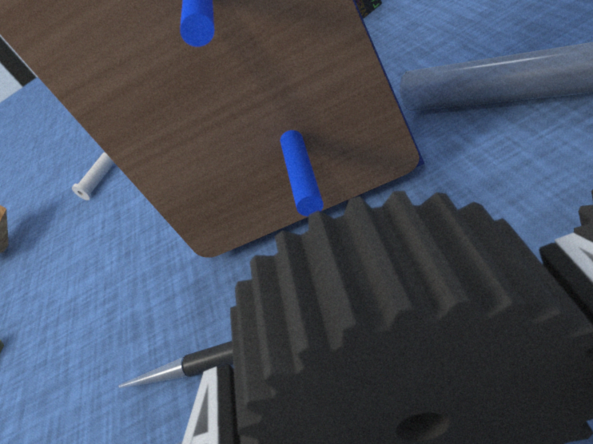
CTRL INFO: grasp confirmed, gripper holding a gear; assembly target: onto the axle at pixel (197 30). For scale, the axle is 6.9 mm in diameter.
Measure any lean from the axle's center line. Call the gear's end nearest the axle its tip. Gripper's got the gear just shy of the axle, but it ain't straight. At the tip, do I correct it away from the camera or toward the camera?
Toward
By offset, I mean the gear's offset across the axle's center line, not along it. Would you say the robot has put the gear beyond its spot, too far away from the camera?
Yes
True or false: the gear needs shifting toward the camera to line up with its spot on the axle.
True
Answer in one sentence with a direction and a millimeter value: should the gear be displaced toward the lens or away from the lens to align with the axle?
It should be displaced 40 mm toward the lens.
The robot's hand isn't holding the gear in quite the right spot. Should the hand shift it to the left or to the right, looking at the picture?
It should shift it to the left.
